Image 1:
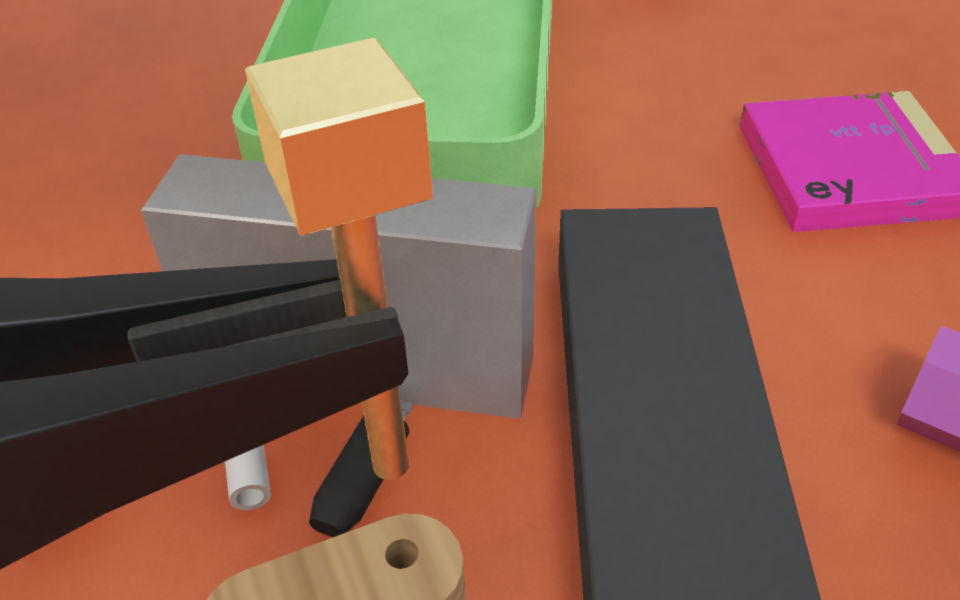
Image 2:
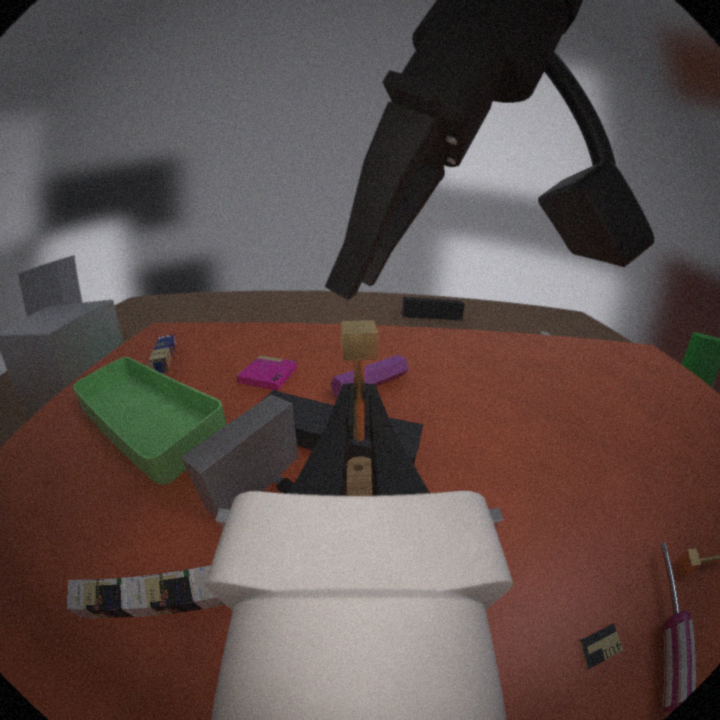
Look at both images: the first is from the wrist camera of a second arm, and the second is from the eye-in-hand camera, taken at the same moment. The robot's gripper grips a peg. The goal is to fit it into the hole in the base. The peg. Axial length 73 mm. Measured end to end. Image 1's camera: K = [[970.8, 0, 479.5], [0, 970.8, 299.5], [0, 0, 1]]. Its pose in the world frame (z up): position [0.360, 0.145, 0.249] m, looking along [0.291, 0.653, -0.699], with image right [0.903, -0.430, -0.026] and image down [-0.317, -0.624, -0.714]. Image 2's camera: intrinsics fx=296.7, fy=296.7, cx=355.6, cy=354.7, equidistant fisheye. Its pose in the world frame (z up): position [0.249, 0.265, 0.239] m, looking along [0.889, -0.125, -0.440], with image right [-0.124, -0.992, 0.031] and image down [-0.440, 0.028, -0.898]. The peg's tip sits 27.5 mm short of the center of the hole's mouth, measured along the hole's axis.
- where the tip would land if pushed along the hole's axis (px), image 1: (404, 551)
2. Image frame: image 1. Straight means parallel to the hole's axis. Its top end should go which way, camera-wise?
Toward the camera.
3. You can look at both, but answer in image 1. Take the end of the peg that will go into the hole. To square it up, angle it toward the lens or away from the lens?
Away from the lens
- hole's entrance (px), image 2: (358, 467)
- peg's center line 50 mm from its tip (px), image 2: (358, 367)
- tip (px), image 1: (391, 465)
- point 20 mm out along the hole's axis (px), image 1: (392, 493)
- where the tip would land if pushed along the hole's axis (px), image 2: (357, 467)
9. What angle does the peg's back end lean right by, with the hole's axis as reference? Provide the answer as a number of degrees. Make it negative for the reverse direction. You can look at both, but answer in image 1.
0
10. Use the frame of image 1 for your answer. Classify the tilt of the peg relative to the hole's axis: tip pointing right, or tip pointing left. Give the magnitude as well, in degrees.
0°
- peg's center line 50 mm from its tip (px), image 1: (355, 234)
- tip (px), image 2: (359, 437)
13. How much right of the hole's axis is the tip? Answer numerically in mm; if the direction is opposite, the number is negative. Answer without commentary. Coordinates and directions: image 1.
0.5
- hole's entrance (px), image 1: (401, 553)
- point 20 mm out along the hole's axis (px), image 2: (359, 446)
